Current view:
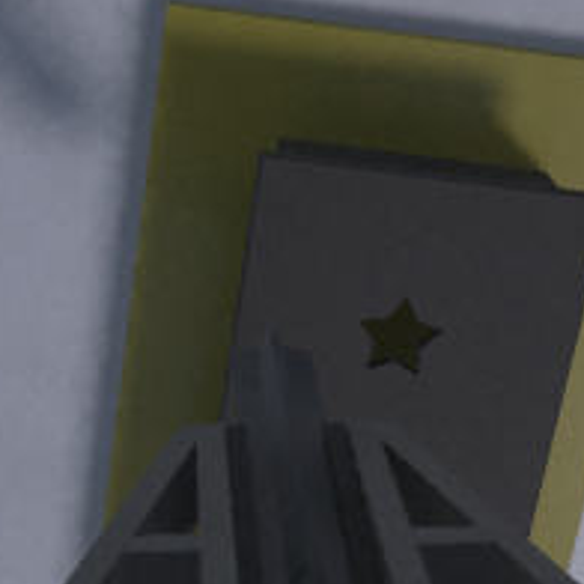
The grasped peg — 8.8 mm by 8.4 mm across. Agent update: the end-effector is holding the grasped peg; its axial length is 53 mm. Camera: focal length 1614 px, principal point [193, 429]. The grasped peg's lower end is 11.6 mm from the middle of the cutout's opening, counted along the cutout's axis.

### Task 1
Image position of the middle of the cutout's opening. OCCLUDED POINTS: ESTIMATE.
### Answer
[398, 338]
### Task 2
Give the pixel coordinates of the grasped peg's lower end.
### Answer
[269, 362]
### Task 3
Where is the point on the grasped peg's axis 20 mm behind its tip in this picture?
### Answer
[281, 438]
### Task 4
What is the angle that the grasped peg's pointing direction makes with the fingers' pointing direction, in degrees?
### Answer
0.0 deg
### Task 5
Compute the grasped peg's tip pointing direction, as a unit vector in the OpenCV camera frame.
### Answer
[-0.01, -0.41, 0.91]
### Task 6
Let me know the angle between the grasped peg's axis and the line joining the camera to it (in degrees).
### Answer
22.0 deg
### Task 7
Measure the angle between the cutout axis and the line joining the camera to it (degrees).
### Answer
22.3 deg
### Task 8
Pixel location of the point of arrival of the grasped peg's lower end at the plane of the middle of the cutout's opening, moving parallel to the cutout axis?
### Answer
[264, 326]
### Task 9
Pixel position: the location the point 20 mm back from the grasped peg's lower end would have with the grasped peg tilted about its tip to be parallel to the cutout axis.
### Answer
[281, 438]
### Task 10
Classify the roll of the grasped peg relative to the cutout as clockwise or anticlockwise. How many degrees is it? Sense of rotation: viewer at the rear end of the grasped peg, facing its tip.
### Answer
anticlockwise, 8.9 deg
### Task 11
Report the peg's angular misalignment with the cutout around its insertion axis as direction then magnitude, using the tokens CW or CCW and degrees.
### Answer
CCW 8.9
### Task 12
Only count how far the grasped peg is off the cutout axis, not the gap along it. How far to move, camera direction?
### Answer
5.8 mm away from the camera.
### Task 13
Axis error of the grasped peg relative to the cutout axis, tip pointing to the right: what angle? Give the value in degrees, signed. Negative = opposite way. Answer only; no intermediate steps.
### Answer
0.0
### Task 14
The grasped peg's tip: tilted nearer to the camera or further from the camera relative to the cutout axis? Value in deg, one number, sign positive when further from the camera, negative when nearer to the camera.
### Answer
0.0
